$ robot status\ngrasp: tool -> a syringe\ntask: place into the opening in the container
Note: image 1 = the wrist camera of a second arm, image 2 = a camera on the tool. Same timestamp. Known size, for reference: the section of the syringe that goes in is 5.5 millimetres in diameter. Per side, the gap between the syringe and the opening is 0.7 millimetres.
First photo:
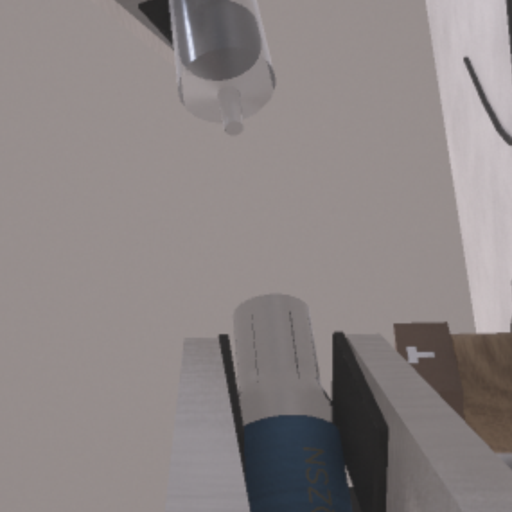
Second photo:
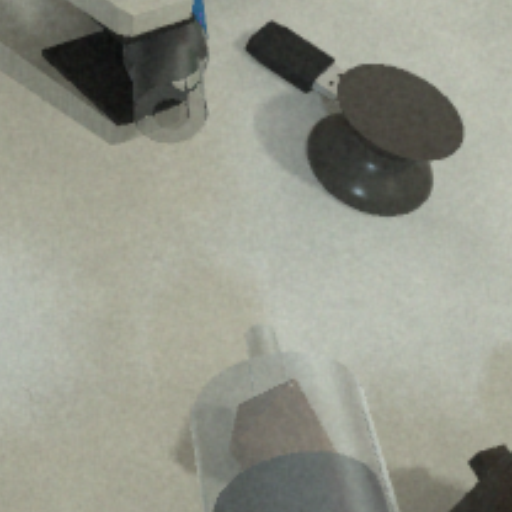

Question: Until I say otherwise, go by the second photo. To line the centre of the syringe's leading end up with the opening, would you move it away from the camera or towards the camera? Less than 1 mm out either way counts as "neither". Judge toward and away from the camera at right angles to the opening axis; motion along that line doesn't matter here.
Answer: neither
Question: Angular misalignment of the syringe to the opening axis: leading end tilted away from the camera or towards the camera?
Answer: away
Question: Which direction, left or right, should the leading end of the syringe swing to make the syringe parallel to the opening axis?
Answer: right
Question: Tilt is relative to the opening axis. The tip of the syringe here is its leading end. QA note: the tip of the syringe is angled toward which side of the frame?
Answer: Left
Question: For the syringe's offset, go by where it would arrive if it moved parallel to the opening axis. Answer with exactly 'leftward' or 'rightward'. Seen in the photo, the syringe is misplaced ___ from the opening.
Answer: rightward
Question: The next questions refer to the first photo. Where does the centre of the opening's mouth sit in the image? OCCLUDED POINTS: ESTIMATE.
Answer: [271, 315]
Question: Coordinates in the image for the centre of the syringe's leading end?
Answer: [234, 128]
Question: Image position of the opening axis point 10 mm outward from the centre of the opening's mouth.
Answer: [265, 267]
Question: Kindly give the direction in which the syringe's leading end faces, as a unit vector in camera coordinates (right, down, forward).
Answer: [0.06, 0.68, -0.73]
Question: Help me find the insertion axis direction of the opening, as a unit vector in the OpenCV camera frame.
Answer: [0.02, 0.71, -0.70]
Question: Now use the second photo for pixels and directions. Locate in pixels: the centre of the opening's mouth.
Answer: [170, 114]
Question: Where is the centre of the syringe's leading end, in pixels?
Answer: [260, 334]
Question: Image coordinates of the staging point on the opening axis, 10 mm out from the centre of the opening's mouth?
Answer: [173, 148]
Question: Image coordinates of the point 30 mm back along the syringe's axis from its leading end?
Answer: [297, 503]
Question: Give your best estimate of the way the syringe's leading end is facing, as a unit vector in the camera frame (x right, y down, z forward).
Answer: [-0.10, -0.66, 0.74]
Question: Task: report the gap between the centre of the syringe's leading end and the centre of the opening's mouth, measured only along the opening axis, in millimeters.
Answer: 55.6 mm
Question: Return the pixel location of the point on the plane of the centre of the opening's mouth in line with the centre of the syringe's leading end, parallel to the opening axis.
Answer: [228, 106]
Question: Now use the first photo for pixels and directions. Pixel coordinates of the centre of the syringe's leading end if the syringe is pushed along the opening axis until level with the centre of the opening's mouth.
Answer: [255, 346]
